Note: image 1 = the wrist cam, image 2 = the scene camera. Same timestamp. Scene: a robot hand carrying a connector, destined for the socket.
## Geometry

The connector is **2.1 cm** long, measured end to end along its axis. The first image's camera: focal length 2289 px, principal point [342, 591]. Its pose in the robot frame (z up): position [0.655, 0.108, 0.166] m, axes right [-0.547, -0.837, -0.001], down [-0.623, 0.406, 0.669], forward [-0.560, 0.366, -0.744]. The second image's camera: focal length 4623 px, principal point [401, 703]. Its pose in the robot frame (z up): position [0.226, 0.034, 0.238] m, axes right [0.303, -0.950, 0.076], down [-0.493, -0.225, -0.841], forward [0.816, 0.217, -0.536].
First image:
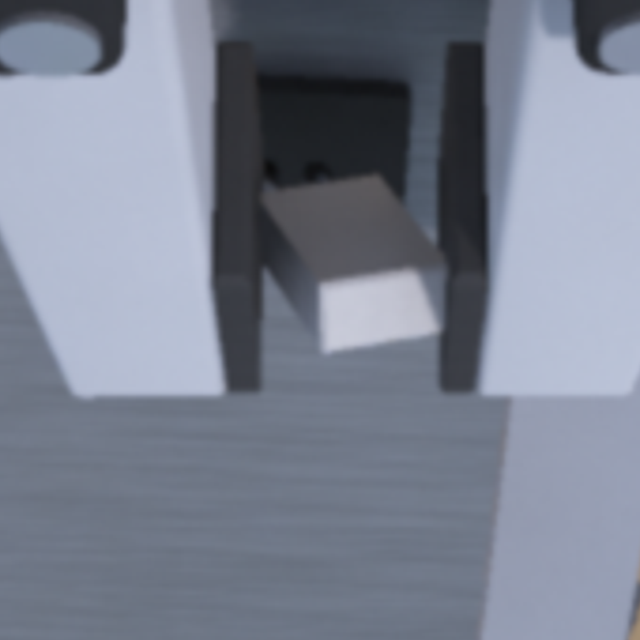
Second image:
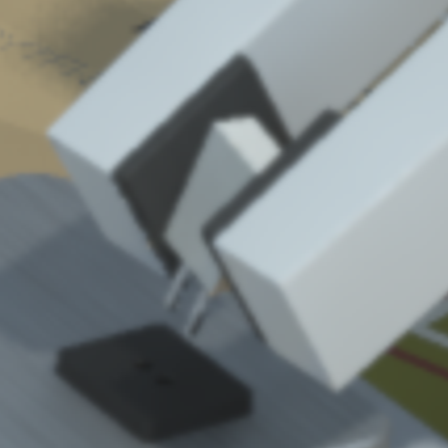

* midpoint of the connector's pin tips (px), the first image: [288, 176]
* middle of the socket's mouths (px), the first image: [290, 173]
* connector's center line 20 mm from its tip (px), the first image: [383, 305]
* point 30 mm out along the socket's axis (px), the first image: [281, 447]
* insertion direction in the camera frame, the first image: [0.00, -0.67, 0.74]
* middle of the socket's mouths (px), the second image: [154, 371]
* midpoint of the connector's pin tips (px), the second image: [181, 318]
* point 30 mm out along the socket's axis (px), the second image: [170, 76]
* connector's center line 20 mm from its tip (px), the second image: [256, 152]
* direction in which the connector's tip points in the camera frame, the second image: [-0.37, 0.70, 0.61]
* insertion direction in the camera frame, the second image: [-0.08, 0.84, 0.54]
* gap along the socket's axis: 4.8 mm
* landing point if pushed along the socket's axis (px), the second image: [178, 364]
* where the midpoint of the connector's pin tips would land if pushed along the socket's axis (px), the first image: [289, 137]
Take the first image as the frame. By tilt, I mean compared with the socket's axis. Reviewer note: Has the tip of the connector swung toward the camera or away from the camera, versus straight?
The tip has swung 9.3° away from the camera.
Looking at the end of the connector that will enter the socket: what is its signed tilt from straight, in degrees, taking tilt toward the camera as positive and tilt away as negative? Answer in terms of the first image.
-9.3°
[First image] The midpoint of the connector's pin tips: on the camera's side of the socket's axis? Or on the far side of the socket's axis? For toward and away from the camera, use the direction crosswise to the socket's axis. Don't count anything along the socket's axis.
camera's side
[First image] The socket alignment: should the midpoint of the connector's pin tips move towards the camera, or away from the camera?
away
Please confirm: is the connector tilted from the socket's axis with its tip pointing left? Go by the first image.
yes
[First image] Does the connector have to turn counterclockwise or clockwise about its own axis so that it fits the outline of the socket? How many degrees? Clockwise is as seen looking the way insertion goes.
clockwise, 3.2 deg
